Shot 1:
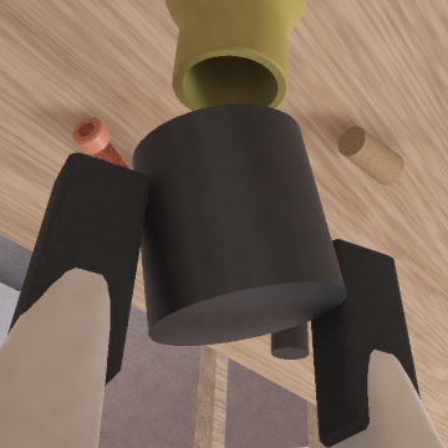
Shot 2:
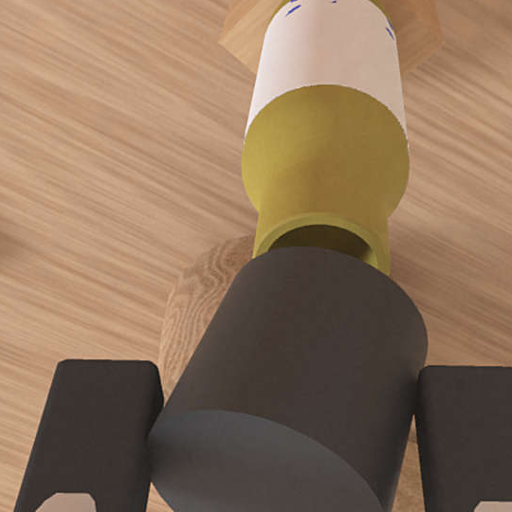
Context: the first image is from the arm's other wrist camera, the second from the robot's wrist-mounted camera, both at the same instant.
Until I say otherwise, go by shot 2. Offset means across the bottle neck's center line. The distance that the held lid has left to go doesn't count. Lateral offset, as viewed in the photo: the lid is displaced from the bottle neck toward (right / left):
Right
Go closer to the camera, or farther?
Farther.
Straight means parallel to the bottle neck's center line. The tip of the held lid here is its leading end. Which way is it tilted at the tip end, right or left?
right
